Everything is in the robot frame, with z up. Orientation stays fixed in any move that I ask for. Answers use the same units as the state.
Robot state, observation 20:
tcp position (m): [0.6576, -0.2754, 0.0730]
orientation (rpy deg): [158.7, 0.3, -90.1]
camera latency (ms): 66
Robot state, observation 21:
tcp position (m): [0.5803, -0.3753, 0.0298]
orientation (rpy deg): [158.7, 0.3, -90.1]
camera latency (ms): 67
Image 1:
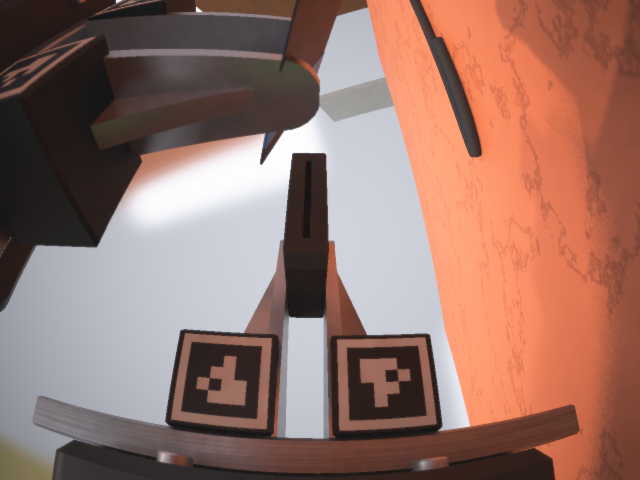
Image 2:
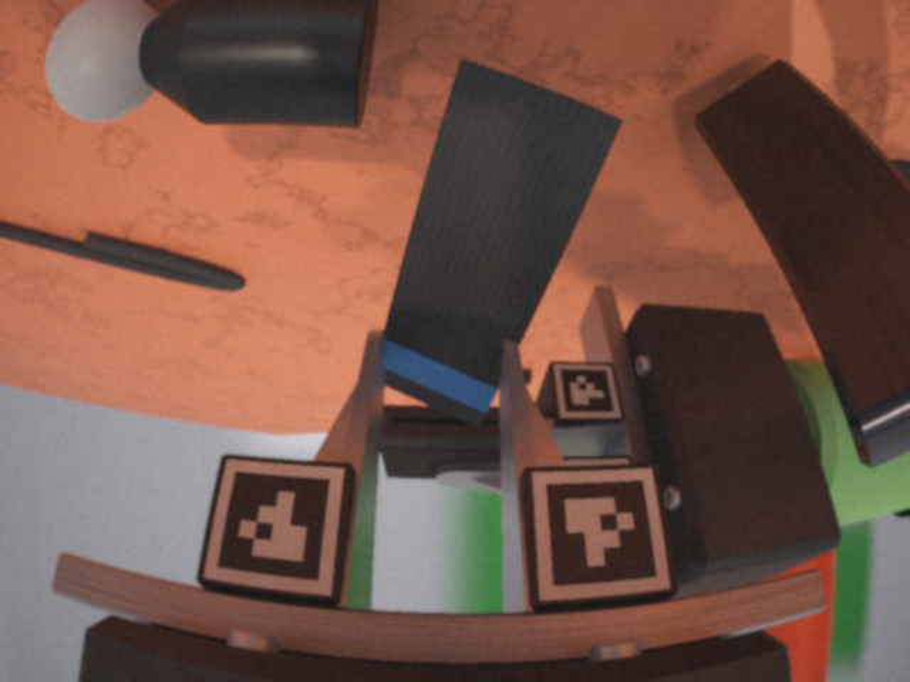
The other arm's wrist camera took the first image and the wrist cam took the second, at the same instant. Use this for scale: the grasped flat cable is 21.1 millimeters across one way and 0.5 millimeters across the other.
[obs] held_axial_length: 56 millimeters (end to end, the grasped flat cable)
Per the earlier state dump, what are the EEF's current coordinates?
[0.5803, -0.3753, 0.0298]
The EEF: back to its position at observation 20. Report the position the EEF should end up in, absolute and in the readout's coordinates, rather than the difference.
[0.6576, -0.2754, 0.0730]
